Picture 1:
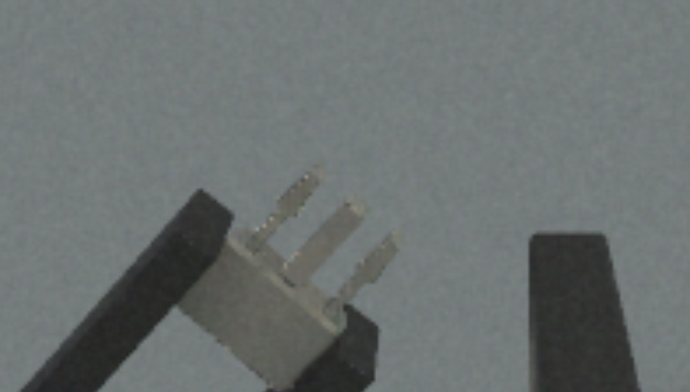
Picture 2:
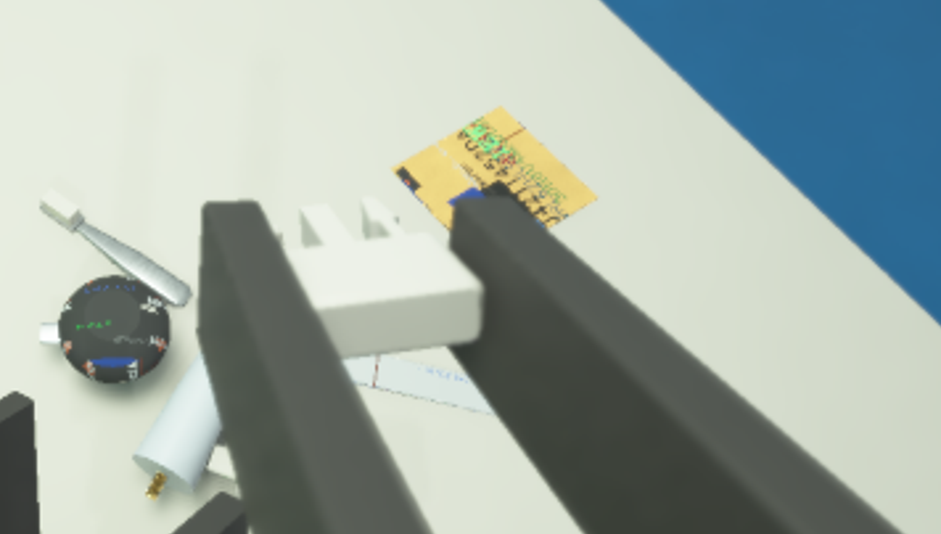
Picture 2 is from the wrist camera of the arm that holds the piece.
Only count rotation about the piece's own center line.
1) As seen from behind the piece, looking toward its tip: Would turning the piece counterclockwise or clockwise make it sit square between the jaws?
Clockwise
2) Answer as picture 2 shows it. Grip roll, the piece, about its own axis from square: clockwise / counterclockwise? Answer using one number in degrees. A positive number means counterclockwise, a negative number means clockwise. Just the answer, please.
8
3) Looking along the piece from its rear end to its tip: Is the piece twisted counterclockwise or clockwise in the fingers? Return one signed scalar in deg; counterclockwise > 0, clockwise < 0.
8
